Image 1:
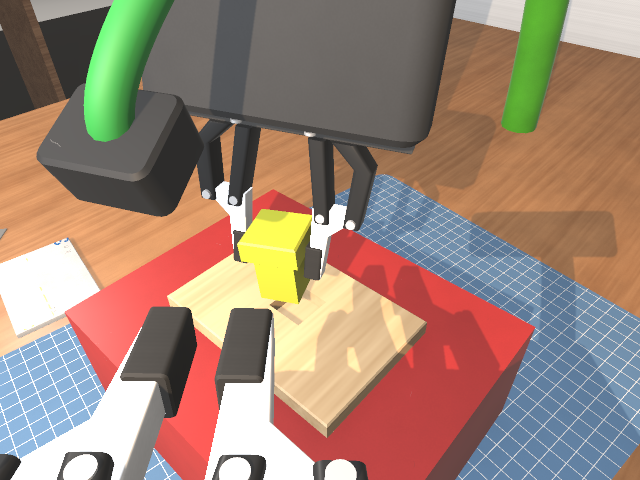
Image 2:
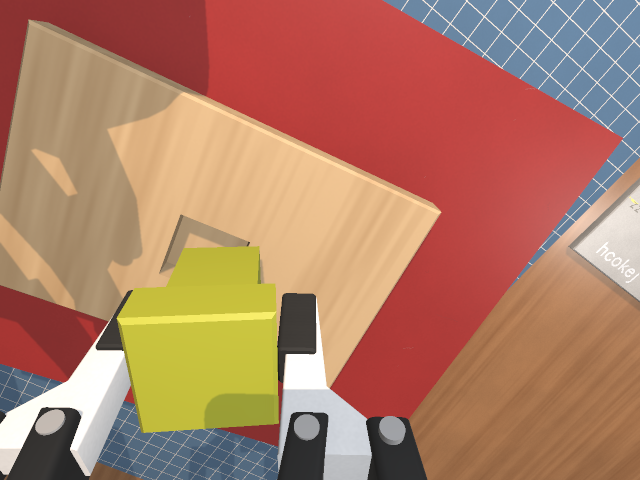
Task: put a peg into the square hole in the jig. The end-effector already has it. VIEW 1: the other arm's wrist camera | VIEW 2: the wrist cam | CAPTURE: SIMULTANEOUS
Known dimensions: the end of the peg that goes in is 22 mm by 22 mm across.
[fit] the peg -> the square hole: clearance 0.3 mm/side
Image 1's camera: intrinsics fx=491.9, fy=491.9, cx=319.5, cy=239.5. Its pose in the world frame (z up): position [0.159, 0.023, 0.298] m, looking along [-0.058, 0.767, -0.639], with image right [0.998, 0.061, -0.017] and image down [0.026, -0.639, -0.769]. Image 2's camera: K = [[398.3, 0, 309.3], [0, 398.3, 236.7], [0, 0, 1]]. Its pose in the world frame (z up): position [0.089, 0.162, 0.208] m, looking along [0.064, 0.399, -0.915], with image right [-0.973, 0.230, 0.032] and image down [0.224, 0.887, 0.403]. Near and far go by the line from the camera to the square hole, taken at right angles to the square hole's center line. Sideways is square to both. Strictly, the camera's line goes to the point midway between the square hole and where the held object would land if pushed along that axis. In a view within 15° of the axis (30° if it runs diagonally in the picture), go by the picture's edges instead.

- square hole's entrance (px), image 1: (297, 303)
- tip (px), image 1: (286, 287)
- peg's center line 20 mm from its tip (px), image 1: (282, 260)
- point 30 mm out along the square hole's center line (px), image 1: (295, 264)
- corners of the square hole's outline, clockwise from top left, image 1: (269, 304), (297, 283), (326, 302), (298, 325)
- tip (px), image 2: (224, 279)
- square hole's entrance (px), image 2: (203, 258)
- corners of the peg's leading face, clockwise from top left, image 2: (183, 248), (259, 246), (261, 308), (191, 311)
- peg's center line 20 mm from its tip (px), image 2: (216, 318)
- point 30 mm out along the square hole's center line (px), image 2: (178, 312)
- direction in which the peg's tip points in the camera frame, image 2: [-0.09, -0.40, 0.91]
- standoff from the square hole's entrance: 7.3 mm
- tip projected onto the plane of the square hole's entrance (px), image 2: (228, 268)
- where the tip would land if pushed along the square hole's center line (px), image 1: (287, 296)
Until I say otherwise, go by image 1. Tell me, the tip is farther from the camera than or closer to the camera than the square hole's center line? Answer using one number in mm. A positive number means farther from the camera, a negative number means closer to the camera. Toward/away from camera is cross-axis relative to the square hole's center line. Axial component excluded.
6.2
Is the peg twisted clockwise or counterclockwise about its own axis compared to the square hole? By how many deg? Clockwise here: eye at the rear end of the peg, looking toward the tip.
24.3 degrees counterclockwise
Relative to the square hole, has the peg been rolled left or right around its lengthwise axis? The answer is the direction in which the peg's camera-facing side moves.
right
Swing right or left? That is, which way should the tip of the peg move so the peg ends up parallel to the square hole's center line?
left
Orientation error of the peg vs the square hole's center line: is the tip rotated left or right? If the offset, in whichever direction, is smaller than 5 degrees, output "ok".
ok
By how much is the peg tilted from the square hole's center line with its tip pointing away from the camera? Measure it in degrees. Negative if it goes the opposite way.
-1.4
